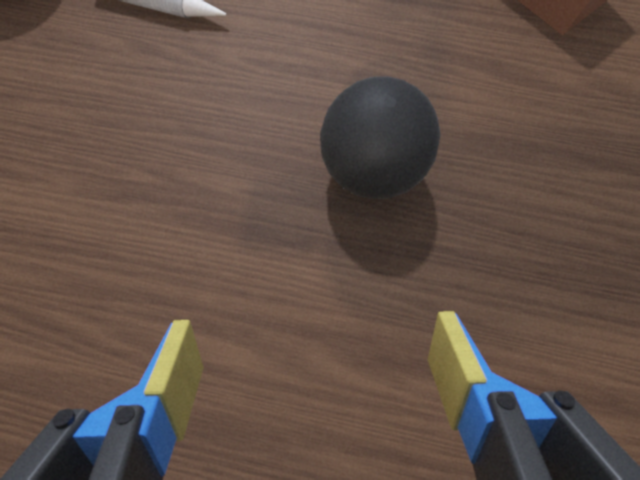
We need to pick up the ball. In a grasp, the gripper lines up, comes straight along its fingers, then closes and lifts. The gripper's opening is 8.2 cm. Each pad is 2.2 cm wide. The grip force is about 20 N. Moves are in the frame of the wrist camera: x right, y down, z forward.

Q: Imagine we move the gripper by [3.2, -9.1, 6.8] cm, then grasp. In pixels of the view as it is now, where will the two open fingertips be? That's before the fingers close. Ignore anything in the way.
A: [299, 138] and [451, 134]

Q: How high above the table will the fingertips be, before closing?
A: 4.1 cm

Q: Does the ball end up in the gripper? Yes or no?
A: Yes
